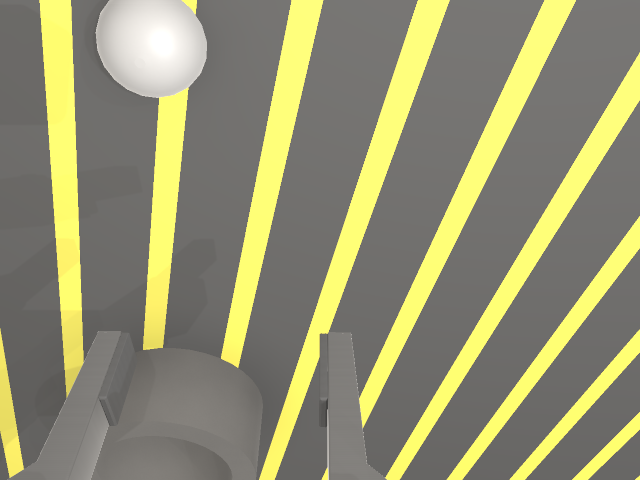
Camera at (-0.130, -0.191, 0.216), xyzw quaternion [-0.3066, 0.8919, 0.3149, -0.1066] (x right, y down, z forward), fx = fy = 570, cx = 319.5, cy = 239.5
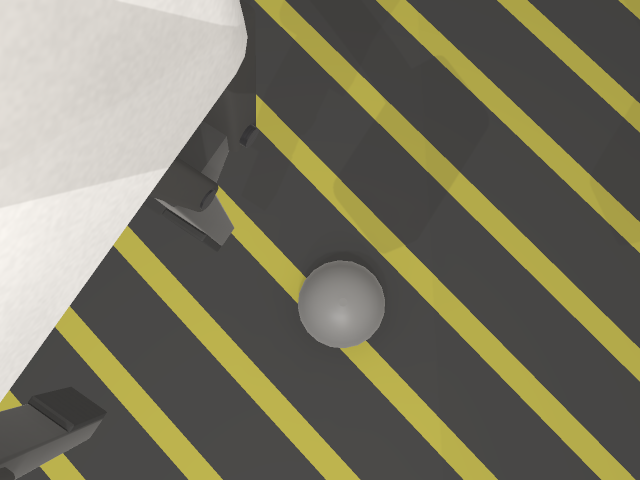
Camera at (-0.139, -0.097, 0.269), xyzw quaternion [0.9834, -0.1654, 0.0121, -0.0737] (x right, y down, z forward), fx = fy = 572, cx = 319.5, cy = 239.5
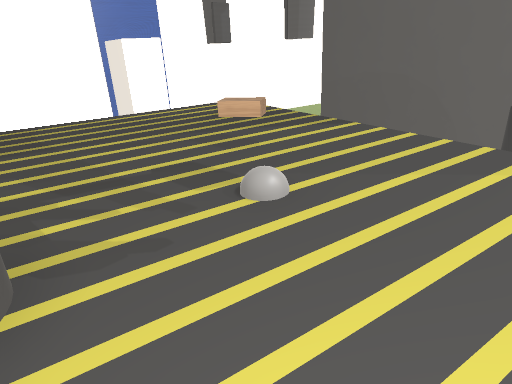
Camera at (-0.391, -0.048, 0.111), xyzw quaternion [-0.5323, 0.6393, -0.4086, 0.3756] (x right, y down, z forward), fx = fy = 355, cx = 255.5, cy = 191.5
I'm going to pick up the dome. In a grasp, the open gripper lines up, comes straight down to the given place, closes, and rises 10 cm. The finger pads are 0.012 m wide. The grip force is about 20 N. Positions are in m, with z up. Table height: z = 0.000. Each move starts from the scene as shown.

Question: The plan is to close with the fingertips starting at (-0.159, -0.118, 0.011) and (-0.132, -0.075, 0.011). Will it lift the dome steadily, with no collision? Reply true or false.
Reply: false

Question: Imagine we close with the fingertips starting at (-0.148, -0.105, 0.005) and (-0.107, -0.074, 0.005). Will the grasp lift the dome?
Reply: Yes
